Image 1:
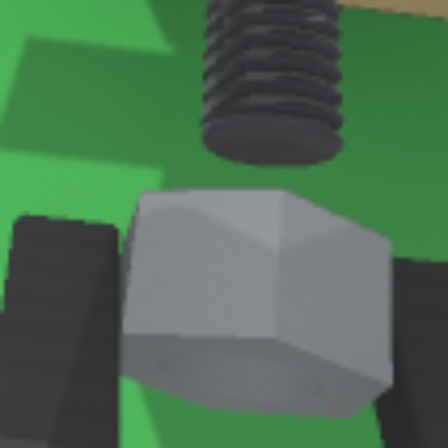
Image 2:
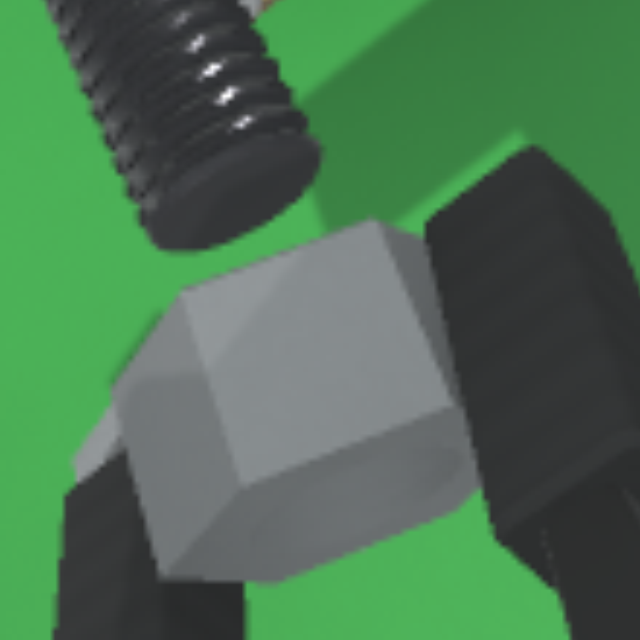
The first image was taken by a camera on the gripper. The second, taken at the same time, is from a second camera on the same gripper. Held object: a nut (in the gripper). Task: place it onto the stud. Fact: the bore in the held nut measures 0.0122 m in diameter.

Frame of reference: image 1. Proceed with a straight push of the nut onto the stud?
Not yet. Swing the nut's back end 3 degrees right and 6 degrees away from the camera, pivoting on its leading end. Move the nut 2 mm right and 2 mm towards the camera. Then push it straight on.
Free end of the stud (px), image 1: [271, 147]
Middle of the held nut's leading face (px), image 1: [251, 236]
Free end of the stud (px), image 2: [239, 201]
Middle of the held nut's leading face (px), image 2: [291, 316]
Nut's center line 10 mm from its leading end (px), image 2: [356, 497]
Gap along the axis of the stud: 7 mm
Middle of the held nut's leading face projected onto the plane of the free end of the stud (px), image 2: [242, 215]
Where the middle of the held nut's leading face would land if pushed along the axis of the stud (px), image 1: [252, 152]
